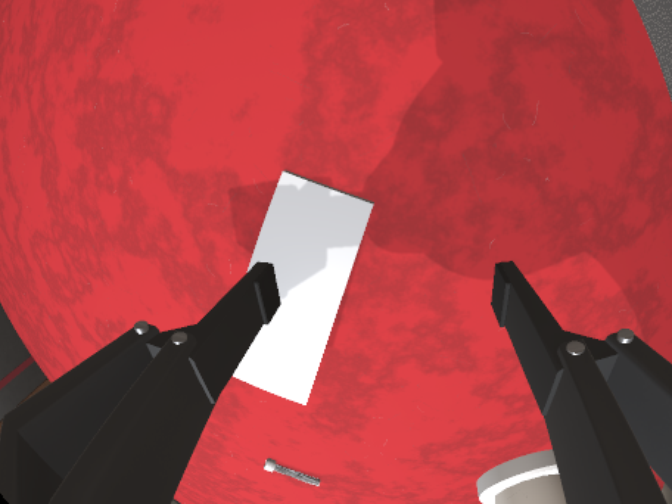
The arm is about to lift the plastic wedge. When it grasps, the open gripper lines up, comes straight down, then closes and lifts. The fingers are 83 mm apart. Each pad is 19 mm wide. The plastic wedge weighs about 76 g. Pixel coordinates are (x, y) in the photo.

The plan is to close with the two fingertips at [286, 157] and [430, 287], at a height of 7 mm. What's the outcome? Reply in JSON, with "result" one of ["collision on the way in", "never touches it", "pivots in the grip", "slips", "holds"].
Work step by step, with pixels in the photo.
Way in: clear.
The fingers overlap it by 5 mm from their tips.
They meet a corner or a slope.
That's too steep for friction to hold.
Answer: {"result": "slips"}
